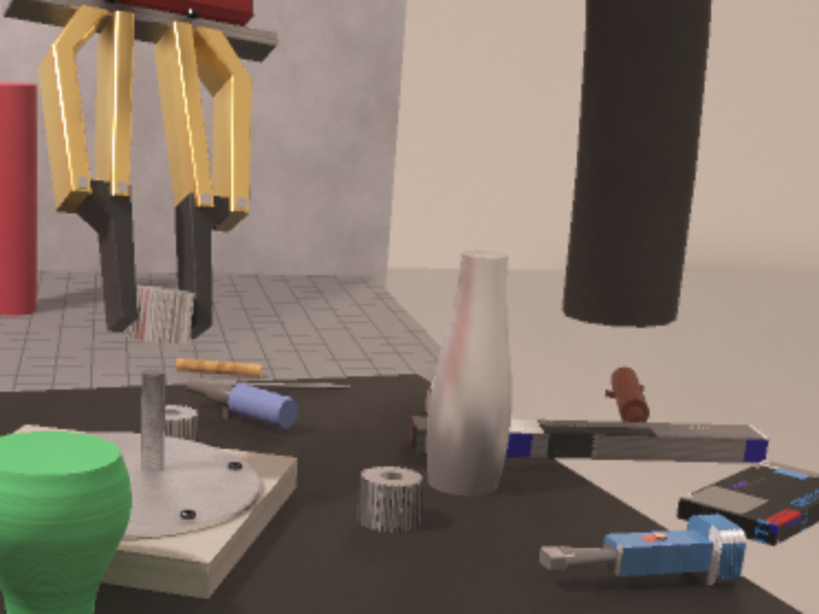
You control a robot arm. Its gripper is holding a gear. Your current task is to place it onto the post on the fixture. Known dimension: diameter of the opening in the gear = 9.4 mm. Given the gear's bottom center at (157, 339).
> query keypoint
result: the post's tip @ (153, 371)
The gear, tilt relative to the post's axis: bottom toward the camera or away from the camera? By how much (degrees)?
8 deg toward
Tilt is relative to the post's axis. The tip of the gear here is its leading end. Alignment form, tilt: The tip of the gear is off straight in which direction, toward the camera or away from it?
The tip is off straight by 8° toward the camera.
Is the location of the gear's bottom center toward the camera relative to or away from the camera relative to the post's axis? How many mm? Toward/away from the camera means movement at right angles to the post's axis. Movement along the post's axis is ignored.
Unclear from this view: probably between 4.0 mm toward and 10.0 mm away. I'd look again from closer, or from another side.
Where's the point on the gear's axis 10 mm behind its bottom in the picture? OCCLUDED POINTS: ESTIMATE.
(160, 312)
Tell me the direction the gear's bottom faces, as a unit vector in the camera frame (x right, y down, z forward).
[-0.12, 0.97, 0.20]
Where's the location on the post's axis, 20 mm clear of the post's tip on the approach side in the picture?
(154, 319)
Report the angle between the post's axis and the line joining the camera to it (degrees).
76
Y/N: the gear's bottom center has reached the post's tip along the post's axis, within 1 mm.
no
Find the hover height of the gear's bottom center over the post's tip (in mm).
13.0
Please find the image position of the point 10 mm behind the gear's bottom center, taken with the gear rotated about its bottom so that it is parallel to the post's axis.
(157, 313)
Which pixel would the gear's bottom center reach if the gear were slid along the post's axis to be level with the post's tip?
(156, 373)
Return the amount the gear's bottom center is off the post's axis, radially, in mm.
2.5
